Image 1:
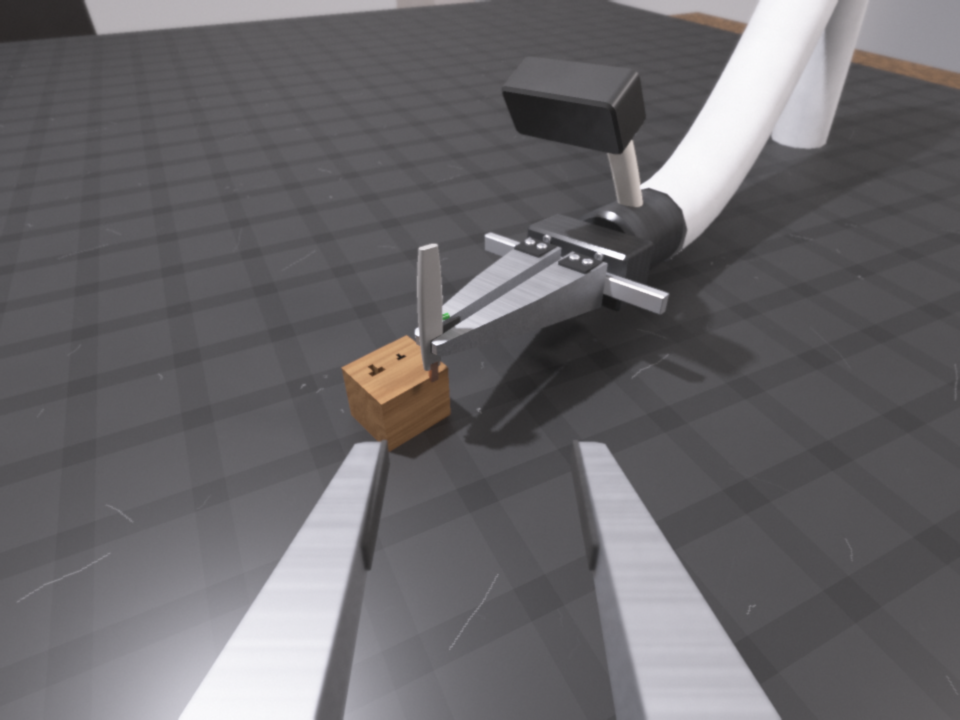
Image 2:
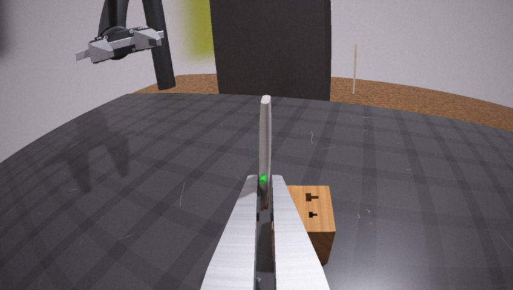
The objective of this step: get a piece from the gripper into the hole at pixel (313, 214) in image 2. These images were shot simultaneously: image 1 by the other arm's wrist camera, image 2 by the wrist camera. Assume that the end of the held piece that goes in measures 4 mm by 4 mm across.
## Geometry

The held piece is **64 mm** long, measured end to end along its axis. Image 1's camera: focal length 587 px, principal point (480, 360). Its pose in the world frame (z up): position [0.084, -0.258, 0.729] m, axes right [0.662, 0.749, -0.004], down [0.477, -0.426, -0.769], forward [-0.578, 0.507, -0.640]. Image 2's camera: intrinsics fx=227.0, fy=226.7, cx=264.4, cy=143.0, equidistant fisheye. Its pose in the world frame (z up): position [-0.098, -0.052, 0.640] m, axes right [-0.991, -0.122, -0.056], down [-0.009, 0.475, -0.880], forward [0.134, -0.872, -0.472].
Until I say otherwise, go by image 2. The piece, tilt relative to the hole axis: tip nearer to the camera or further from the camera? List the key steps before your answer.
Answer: If it were straight, the piece would be seen about 45° from end-on
It's seen about 39° from end-on
Its upper end leans 45 - 39 = 6° nearer to the camera, so its tip points further from the camera
Answer: Further
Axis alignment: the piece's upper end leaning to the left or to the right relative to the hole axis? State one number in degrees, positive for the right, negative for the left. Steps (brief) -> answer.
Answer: Tip at (264, 208)
50 mm back along its center line: (265, 130)
If it were straight, that would be at (258, 125)
The difference has a component of 8.4 px to the right
At about 2.33 px/mm, that's 8.4 / 2.33 = 3.6 mm
Its upper end leans asin(3.6 / 50) = 4° that way, so its tip points to the left
Answer: 4
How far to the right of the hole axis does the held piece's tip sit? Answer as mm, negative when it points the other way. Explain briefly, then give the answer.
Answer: Tip at (264, 208), hole at (313, 214)
Gap along the axis ≈ 3.2 mm
Pushed straight in, it lands at (264, 212)
Its miss has a component of 48.3 px to the left
Scale that way ≈ 1.79 px/mm
Offset = 48.3 / 1.79 = 27.0 mm
Answer: -27.0
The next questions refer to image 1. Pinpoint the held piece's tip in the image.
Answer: (432, 379)
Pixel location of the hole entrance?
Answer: (399, 356)
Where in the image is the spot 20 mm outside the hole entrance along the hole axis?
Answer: (395, 323)
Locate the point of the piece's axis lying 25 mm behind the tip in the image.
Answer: (430, 332)
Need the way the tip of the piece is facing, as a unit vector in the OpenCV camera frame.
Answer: [-0.02, 0.84, 0.54]
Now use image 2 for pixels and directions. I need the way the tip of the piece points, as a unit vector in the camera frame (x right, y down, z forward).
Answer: [-0.01, 0.83, 0.56]
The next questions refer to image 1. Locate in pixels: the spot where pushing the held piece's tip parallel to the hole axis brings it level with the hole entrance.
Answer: (432, 384)
